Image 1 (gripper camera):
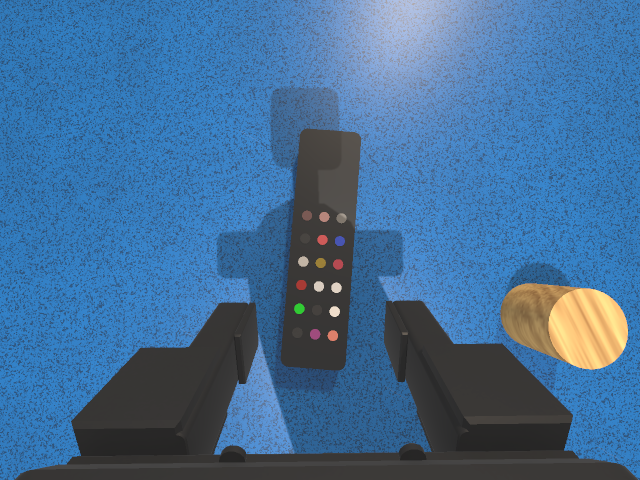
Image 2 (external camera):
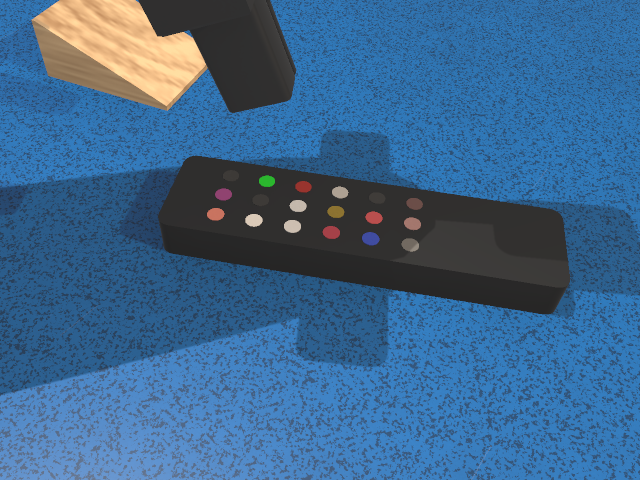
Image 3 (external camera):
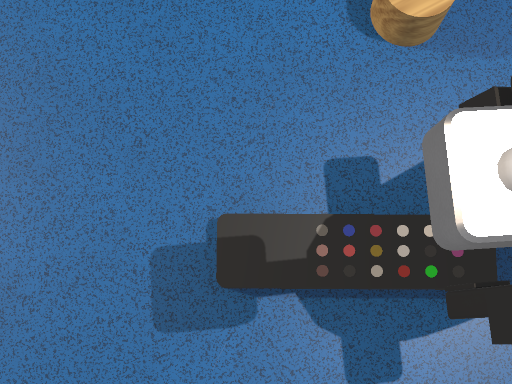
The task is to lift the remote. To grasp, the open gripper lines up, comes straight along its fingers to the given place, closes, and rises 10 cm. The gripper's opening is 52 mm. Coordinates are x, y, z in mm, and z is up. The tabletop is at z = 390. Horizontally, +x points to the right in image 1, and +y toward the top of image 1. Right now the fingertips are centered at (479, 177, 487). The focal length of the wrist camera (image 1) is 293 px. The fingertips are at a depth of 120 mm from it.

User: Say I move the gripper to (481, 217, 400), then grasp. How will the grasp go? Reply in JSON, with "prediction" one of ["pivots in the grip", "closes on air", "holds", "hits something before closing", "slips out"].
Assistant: {"prediction": "holds"}
